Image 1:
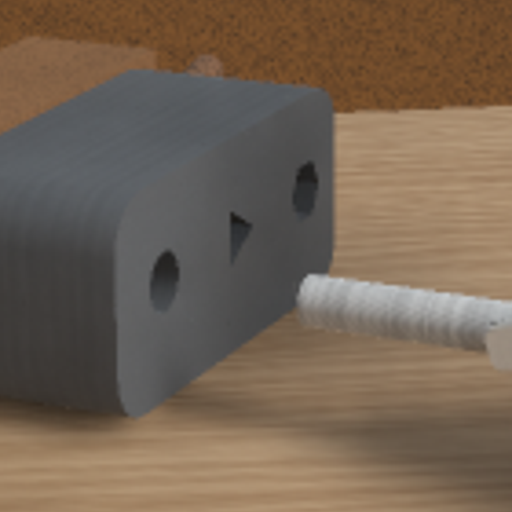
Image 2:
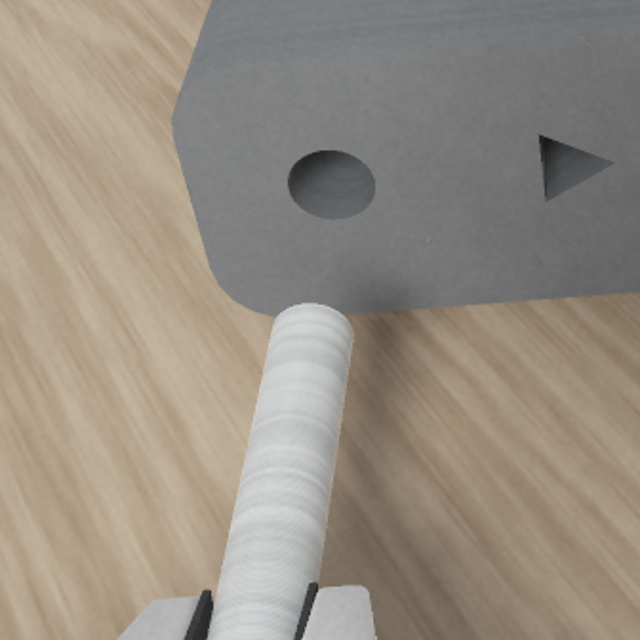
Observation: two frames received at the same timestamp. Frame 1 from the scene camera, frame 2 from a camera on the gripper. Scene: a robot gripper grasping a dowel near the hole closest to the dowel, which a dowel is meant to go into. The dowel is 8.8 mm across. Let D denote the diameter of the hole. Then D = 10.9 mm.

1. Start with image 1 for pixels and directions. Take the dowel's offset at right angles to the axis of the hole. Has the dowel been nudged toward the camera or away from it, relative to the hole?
Away from it

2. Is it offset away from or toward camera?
Away

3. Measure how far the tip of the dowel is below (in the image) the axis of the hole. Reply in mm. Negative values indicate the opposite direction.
-0.3
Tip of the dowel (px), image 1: (308, 300)
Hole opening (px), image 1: (164, 282)
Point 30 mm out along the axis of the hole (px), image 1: (325, 304)
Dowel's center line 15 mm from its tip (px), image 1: (391, 312)
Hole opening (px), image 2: (331, 185)
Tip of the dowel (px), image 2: (312, 333)
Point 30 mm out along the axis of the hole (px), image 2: (302, 356)
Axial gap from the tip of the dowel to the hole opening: 26.5 mm
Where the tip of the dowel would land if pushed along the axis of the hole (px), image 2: (337, 184)
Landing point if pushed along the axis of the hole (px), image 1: (166, 280)
